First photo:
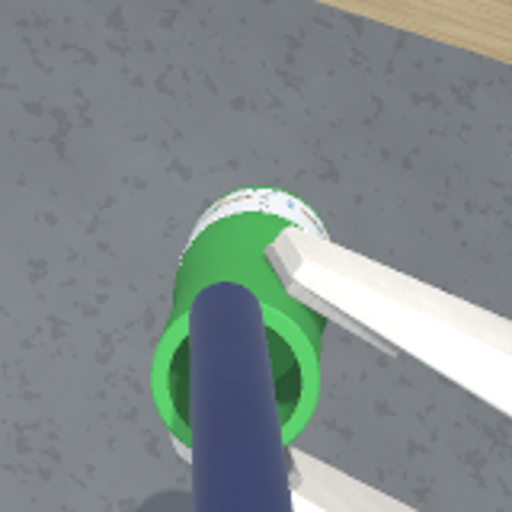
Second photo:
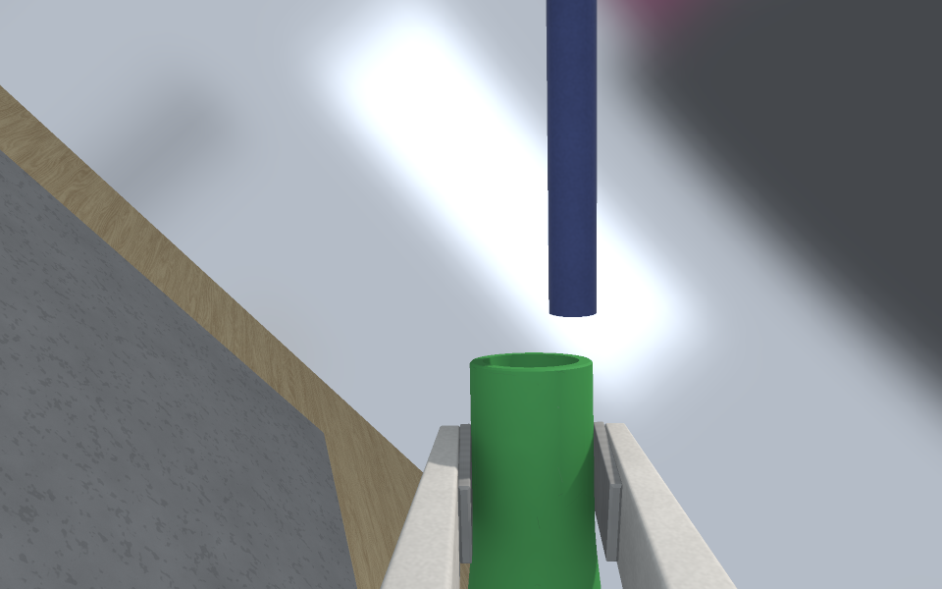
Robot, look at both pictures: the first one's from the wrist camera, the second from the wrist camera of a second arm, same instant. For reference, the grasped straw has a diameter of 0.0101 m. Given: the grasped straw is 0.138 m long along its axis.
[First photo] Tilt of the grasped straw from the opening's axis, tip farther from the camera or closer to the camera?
Closer
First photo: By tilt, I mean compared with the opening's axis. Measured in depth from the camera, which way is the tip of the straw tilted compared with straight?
Toward the camera
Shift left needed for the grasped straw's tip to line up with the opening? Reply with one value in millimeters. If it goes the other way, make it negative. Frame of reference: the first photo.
-3.3
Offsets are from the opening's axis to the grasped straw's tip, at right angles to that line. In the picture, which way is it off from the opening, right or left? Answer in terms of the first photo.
left
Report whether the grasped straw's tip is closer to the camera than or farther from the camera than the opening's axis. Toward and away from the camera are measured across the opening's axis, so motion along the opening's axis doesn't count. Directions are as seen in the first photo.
Closer
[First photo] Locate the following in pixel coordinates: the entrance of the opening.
(234, 382)
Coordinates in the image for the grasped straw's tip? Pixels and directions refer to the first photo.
(225, 316)
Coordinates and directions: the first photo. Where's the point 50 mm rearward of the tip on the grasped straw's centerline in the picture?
(238, 462)
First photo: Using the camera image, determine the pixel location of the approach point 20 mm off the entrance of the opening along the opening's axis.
(225, 425)
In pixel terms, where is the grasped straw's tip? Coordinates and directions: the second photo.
(572, 312)
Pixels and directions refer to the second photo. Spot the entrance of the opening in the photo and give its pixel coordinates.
(530, 360)
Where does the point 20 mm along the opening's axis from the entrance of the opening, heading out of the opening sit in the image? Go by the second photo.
(529, 262)
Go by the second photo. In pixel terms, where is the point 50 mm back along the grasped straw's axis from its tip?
(571, 70)
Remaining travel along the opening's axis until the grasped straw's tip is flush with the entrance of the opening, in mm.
9.0 mm
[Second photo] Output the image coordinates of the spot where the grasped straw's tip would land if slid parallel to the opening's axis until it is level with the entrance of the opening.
(573, 354)
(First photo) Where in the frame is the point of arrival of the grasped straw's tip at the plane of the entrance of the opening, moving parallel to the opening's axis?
(229, 301)
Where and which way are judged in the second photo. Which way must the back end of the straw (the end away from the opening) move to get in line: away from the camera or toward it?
Away from the camera
